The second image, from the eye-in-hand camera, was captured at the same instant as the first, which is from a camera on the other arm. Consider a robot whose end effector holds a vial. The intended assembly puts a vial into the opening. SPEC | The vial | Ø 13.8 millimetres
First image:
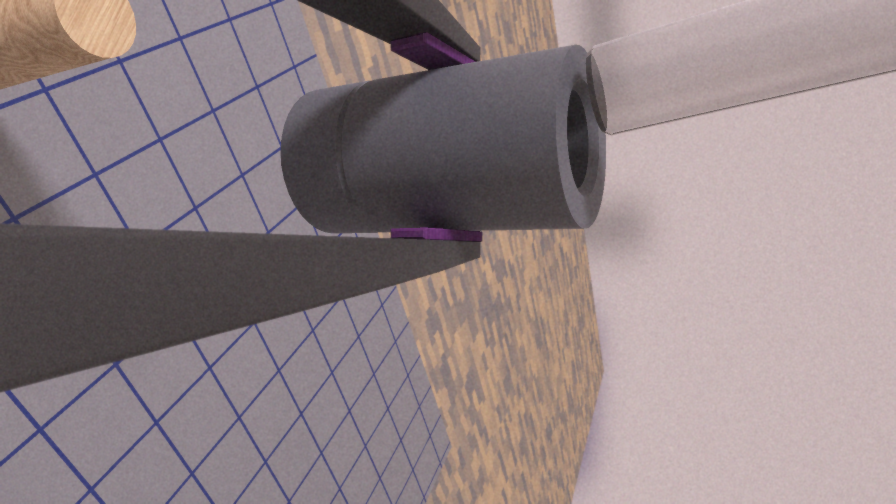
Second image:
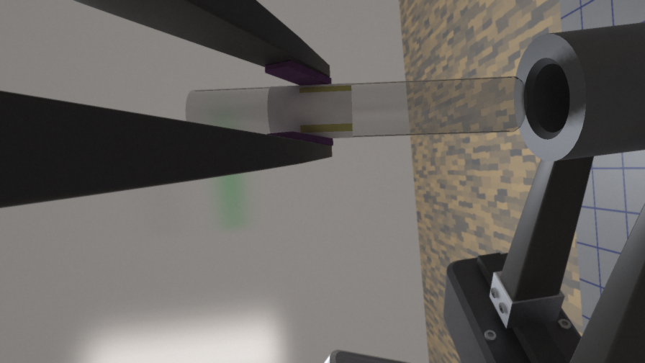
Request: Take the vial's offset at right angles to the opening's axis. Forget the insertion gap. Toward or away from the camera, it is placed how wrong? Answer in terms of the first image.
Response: Too much toward the camera
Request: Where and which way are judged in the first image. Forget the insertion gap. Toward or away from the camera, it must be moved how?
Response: Away from the camera
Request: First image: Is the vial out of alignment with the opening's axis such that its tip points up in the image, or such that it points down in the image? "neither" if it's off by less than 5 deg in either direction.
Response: down
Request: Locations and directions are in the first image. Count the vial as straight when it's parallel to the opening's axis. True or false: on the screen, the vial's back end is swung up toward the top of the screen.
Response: True
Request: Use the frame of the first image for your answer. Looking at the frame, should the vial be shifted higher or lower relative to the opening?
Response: Lower
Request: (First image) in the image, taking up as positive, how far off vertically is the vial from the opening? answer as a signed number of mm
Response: +6.9 mm
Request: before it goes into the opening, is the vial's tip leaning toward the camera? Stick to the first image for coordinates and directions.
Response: yes
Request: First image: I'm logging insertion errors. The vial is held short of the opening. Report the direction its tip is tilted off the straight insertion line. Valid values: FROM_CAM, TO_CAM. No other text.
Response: TO_CAM
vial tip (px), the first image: (597, 92)
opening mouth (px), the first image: (584, 138)
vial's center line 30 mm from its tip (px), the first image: (824, 33)
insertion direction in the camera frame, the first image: [-0.88, 0.00, 0.48]
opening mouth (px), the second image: (544, 99)
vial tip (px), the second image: (516, 104)
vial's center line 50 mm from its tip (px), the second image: (319, 111)
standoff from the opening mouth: 3.0 mm
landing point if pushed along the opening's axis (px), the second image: (528, 102)
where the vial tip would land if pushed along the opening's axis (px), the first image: (578, 95)
